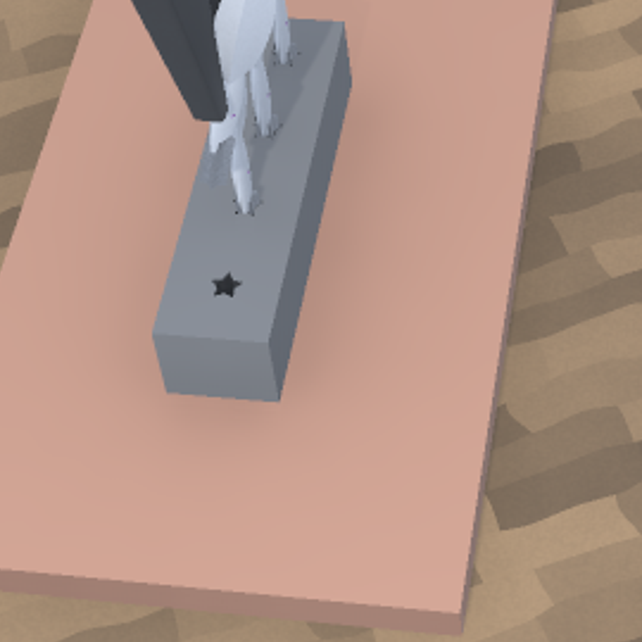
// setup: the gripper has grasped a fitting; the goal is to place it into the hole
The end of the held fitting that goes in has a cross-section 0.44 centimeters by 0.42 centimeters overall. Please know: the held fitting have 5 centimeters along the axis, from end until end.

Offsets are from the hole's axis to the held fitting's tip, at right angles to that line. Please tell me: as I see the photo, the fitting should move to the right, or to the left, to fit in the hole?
To the left

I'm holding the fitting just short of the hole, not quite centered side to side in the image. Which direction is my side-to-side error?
Rightward.

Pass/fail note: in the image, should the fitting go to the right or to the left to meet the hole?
To the left

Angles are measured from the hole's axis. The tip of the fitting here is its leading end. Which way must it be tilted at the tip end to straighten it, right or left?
right

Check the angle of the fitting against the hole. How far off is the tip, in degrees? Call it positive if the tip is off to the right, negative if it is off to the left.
-13°

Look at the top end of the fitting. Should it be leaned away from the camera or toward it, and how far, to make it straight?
Away from the camera, 5 degrees

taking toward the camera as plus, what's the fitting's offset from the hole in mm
-4.3 mm
